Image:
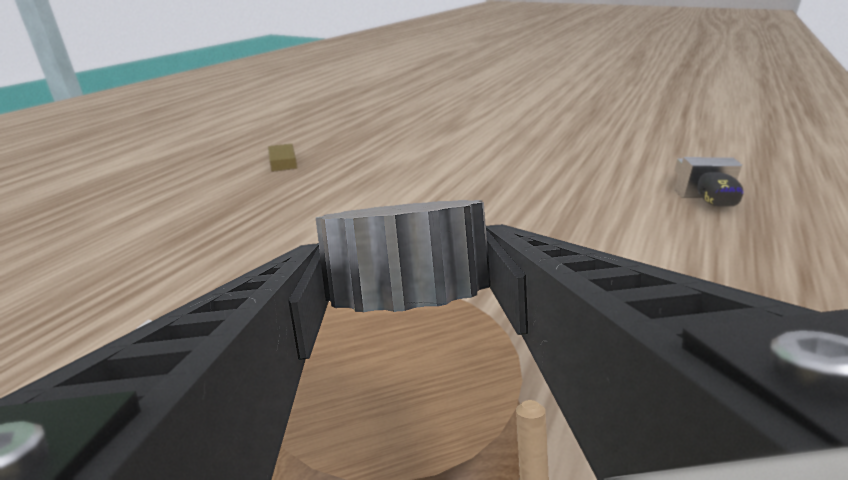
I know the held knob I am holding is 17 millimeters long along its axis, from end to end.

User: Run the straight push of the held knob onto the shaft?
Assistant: Not yet. Swing the held knob's back end 4 degrees towards the camera, pivoting on its leading end. Shift the held knob 25 mm right and 3 mm away from the camera. Then slide it straight on.
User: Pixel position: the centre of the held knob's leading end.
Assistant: (408, 288)
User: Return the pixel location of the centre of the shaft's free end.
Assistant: (530, 404)
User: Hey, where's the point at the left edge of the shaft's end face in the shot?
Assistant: (521, 405)
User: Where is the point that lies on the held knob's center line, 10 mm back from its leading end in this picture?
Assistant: (403, 242)
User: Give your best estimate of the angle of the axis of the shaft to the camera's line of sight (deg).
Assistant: 59
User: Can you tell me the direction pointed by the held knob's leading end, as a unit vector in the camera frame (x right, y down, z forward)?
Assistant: [0.10, 0.99, 0.13]
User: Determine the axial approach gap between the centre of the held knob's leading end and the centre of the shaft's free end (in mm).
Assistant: 31
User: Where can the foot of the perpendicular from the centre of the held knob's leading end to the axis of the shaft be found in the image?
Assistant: (523, 276)
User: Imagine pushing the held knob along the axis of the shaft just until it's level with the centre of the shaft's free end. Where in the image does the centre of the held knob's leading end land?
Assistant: (422, 418)
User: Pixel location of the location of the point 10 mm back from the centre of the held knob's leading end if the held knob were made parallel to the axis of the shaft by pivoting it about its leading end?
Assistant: (403, 243)
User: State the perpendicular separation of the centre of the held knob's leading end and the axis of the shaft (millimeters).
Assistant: 25
